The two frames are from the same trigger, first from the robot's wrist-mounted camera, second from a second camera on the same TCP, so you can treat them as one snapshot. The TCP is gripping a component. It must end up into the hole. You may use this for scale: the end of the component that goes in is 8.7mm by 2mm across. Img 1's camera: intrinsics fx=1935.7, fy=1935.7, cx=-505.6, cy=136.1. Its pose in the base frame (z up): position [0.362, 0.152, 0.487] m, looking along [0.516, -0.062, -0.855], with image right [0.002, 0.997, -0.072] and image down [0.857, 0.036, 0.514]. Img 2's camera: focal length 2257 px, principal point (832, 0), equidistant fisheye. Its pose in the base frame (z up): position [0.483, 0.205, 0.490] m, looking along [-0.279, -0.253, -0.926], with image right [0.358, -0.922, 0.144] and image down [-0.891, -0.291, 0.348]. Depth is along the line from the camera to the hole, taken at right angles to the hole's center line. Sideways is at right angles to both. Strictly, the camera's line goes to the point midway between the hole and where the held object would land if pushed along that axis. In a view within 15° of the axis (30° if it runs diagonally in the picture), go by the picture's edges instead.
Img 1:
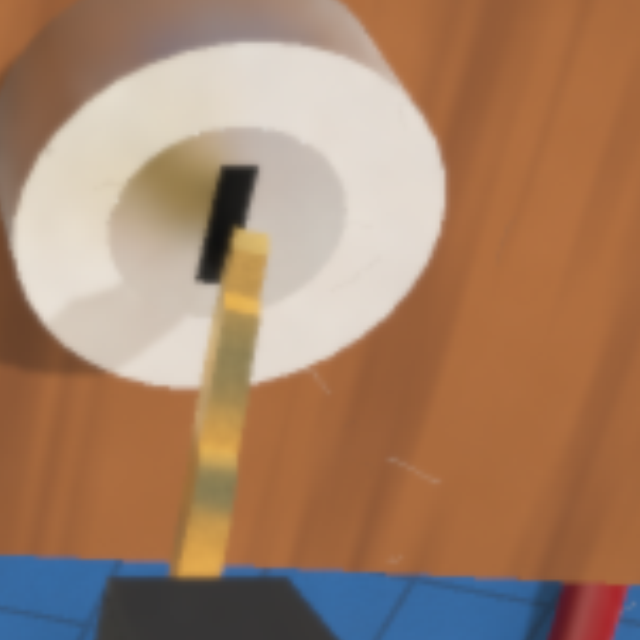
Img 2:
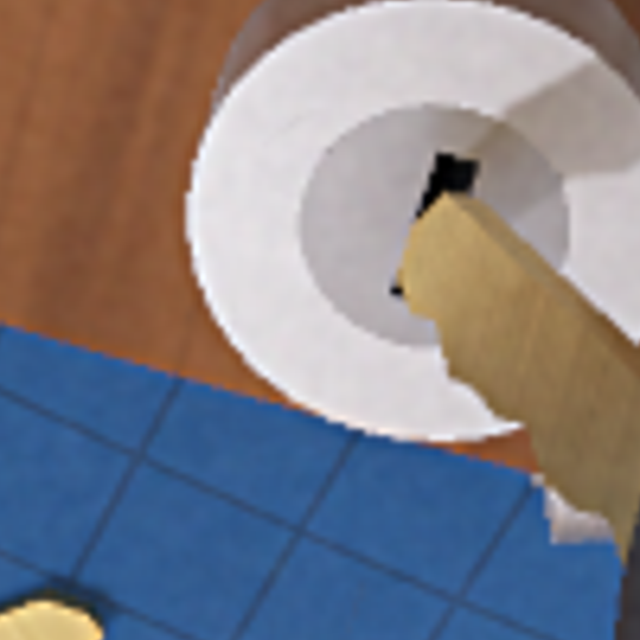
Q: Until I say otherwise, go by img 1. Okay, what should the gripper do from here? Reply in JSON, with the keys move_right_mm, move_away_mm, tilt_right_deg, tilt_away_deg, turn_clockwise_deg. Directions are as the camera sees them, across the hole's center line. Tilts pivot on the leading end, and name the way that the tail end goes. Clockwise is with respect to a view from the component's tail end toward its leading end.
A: {"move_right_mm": -0.6, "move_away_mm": 0.0, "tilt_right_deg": 21, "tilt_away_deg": -1, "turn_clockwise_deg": 0}
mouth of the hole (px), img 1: (226, 224)
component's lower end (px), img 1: (247, 245)
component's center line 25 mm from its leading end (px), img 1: (198, 555)
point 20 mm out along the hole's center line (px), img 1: (317, 425)
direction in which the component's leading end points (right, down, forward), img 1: [0.37, -0.63, 0.68]
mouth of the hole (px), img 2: (434, 229)
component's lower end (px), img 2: (421, 255)
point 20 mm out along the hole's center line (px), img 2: (428, 421)
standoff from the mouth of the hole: 3 mm
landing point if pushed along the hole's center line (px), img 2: (422, 231)
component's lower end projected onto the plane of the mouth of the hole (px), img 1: (236, 221)
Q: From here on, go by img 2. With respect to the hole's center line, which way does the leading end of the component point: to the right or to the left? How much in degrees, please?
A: left, 20°
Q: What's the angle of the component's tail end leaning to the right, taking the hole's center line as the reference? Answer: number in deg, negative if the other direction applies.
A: 20
